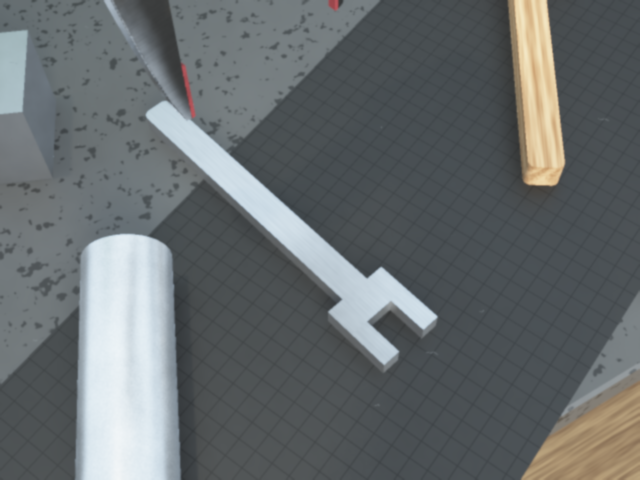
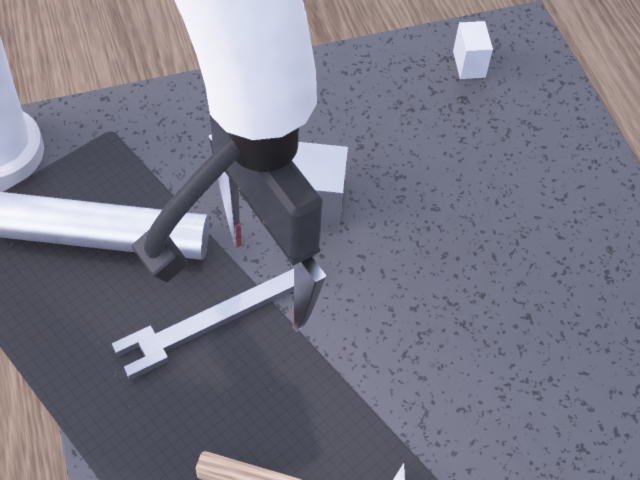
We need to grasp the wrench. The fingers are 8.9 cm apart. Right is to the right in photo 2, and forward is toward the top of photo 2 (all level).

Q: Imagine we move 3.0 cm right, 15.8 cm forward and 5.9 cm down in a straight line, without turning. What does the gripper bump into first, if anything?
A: The steel cube
